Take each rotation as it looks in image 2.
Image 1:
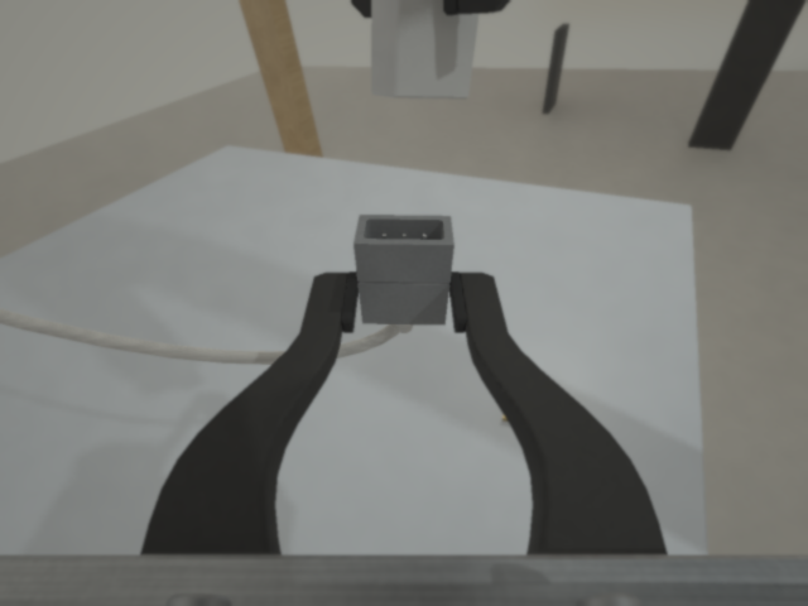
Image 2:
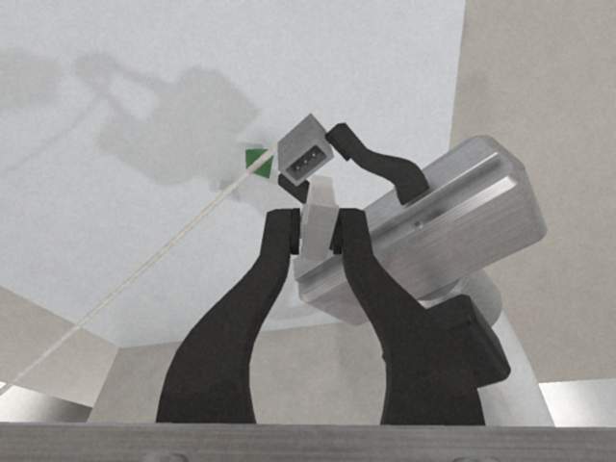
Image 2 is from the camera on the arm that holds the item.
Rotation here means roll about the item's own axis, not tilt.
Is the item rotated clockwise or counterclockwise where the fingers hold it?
clockwise
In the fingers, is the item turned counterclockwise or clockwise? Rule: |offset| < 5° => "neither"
clockwise
